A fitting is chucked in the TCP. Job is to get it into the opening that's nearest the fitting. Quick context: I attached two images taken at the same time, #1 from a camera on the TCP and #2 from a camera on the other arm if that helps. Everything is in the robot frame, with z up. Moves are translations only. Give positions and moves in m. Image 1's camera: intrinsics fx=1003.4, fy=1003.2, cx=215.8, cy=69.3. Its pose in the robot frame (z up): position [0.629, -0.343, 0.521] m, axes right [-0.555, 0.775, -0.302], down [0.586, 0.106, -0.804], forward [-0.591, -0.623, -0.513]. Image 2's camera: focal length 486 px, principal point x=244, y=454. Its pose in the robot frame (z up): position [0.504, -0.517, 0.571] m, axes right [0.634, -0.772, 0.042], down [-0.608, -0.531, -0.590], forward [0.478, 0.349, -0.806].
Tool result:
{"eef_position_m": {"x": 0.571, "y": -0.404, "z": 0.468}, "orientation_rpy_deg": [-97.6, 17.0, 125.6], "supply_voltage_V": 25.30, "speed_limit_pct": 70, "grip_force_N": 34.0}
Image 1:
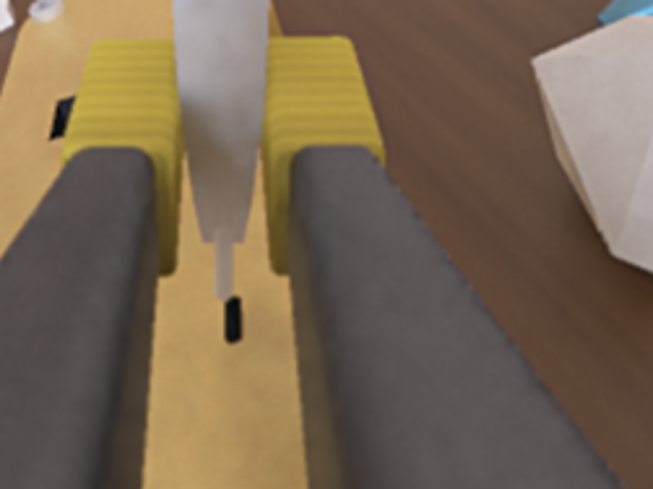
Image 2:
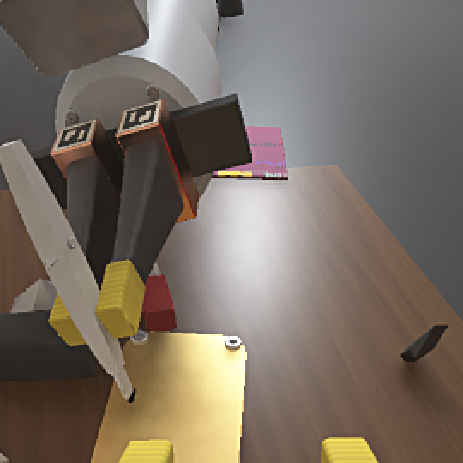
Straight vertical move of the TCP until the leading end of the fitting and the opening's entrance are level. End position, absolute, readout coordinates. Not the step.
{"x": 0.571, "y": -0.404, "z": 0.464}
